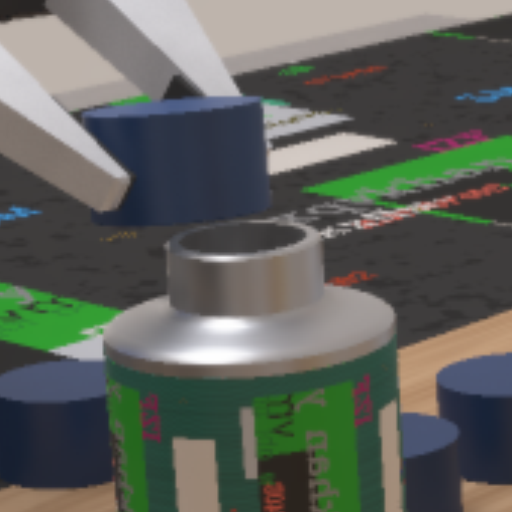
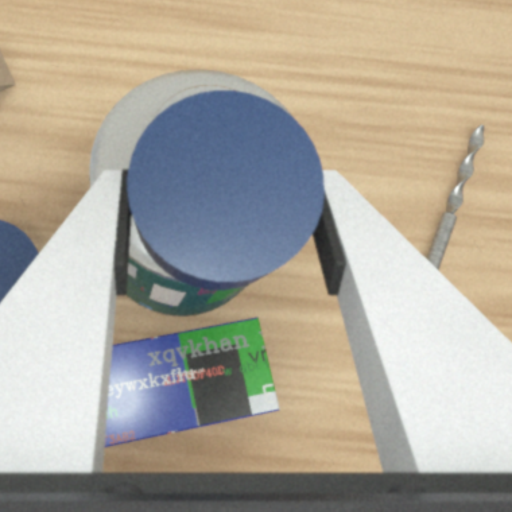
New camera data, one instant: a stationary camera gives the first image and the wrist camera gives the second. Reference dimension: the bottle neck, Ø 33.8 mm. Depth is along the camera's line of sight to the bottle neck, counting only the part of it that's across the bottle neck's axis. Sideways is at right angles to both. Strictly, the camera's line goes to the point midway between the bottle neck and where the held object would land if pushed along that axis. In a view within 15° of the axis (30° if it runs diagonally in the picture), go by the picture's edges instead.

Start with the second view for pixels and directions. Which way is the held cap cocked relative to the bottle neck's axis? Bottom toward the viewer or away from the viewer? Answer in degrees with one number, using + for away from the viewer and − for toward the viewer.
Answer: 7
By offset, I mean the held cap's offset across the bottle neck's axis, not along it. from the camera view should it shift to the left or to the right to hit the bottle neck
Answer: to the left
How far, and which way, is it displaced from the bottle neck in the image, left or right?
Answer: 7 mm right
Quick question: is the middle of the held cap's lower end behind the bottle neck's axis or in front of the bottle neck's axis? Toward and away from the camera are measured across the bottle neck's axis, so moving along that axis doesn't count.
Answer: in front
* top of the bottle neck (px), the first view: (243, 238)
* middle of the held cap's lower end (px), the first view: (182, 214)
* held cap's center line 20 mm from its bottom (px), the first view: (173, 123)
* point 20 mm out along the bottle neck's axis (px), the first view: (237, 148)
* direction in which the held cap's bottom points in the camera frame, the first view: [0.08, 0.99, 0.15]
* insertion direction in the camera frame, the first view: [0.04, 0.97, 0.26]
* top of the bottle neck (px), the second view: (213, 143)
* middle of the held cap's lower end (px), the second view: (216, 206)
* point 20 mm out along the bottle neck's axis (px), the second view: (226, 109)
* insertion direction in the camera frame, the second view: [-0.07, 0.31, 0.95]
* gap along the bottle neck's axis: 4 mm
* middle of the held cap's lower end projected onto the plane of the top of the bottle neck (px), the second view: (214, 210)
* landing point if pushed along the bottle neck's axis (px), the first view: (183, 229)
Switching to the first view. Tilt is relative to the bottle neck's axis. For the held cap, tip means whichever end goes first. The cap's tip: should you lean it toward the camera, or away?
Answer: away
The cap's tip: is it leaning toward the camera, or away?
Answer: toward
